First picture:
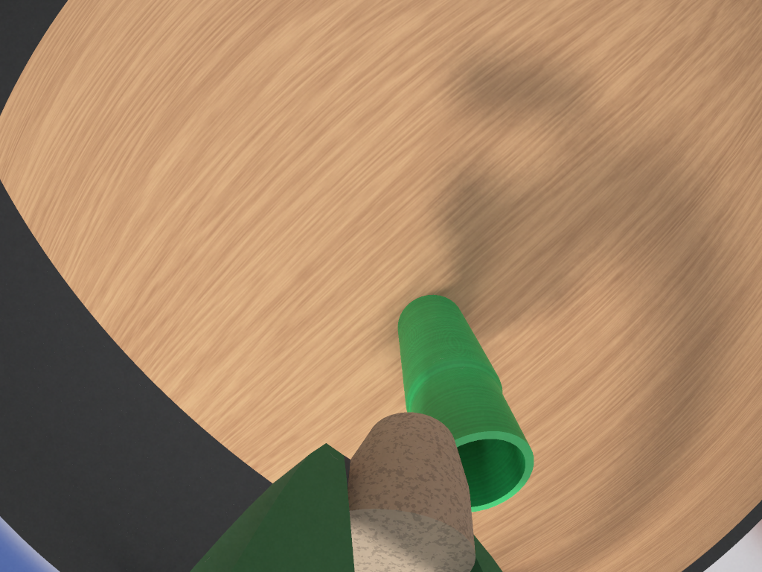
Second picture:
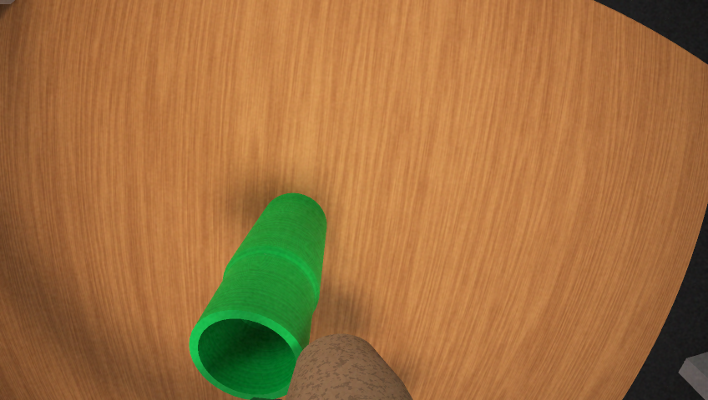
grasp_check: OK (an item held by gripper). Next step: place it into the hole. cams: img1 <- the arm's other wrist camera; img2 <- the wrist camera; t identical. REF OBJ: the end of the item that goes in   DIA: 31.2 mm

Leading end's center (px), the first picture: [411, 447]
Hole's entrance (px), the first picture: [478, 476]
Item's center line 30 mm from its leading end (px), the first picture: [396, 532]
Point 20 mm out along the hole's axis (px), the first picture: [492, 523]
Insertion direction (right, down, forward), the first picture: [-0.02, -0.27, 0.96]
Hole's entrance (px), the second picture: [245, 359]
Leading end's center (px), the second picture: [337, 368]
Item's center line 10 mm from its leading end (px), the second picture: [342, 390]
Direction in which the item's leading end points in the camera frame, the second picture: [-0.14, -0.17, 0.97]
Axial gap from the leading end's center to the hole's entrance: 4 mm
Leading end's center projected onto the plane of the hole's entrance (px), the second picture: [337, 360]
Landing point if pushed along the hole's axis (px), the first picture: [410, 438]

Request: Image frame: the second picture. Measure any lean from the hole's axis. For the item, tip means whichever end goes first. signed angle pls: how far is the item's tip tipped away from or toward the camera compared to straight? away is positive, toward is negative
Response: +7°

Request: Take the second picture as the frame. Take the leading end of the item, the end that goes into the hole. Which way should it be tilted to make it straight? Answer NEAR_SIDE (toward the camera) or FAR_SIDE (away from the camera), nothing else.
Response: NEAR_SIDE

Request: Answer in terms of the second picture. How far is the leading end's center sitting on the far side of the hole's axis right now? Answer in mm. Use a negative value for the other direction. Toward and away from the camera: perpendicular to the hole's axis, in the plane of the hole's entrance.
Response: -7

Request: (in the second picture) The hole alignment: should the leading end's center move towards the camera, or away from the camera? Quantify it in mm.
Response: Away, 7 mm

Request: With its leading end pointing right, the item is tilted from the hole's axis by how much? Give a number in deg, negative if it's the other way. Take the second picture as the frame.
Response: -6

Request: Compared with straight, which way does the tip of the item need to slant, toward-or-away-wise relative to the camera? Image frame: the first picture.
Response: Toward the camera

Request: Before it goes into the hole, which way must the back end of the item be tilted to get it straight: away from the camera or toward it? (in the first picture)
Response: The back end must be tilted 3° away from the camera.

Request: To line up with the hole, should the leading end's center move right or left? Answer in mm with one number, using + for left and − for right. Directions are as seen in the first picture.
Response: -18

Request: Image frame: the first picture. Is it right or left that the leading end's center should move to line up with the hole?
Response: Right
